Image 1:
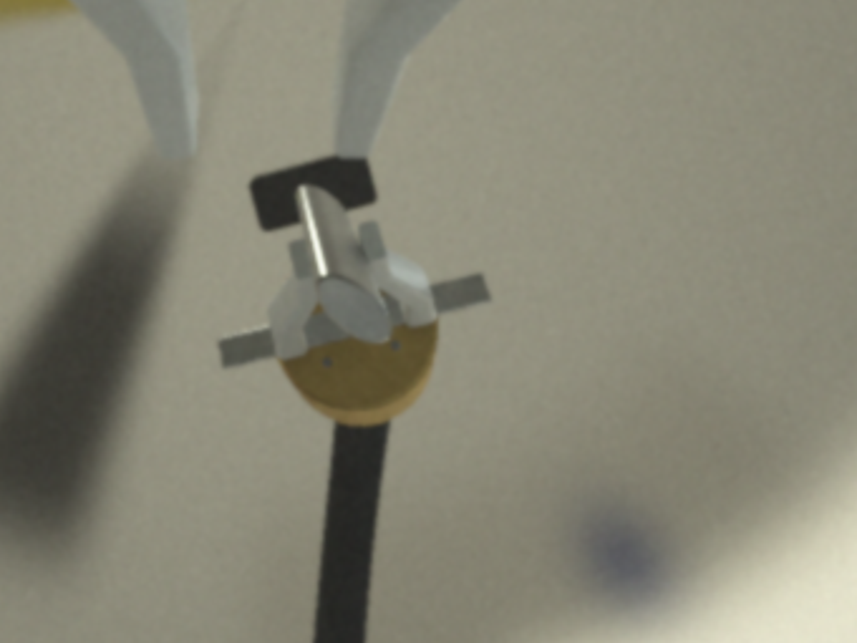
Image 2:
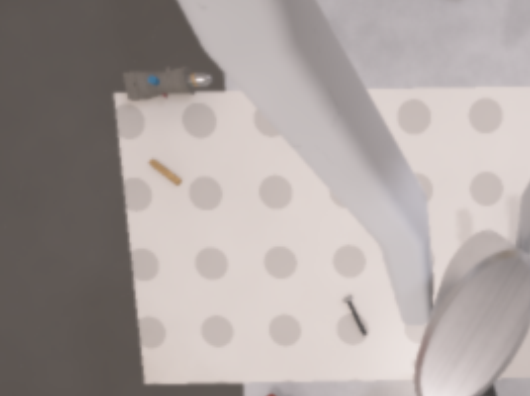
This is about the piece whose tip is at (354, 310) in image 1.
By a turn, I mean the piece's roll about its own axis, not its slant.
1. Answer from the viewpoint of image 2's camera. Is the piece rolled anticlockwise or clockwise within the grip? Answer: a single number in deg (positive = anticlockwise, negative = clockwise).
-31
